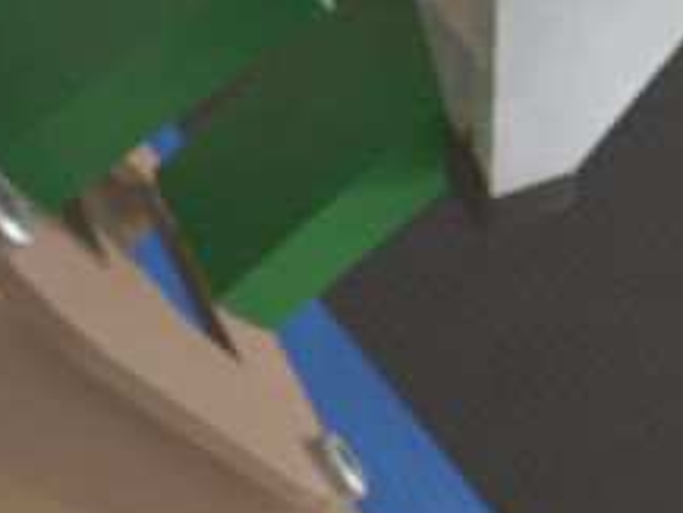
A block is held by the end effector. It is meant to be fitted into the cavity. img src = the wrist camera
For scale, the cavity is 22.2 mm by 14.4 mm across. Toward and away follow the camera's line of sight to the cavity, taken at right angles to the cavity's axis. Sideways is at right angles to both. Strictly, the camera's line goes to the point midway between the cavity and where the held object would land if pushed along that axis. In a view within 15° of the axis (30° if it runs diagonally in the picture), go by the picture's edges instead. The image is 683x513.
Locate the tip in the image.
(204, 255)
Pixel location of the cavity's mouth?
(150, 230)
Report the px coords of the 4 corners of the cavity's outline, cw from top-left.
(58, 97), (149, 178), (245, 367), (151, 294)
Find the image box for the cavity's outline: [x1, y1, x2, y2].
[58, 97, 245, 367]
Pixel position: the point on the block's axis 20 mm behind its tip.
(394, 90)
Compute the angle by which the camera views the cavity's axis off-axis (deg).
78°
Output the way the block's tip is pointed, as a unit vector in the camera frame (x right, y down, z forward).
[-0.75, 0.57, 0.34]
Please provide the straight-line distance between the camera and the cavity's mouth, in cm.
12.0 cm
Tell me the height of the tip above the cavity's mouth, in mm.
2.2 mm
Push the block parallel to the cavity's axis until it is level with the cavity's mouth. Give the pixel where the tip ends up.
(182, 271)
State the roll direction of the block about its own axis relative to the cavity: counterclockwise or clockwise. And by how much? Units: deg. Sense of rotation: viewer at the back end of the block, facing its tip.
clockwise, 2°
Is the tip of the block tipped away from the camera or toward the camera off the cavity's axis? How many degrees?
away, 7°
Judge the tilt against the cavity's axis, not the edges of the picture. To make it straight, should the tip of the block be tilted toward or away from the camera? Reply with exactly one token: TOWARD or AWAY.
TOWARD
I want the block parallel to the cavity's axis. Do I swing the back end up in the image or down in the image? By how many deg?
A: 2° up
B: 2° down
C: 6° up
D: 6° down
D
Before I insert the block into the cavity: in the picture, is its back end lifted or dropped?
Lifted
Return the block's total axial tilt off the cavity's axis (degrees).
9°
